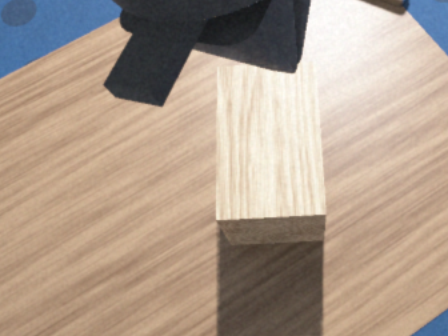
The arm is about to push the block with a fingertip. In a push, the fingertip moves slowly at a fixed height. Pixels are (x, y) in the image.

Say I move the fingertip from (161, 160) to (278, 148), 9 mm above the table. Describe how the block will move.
It slides, and turns clockwise by about 25° (seen from above).
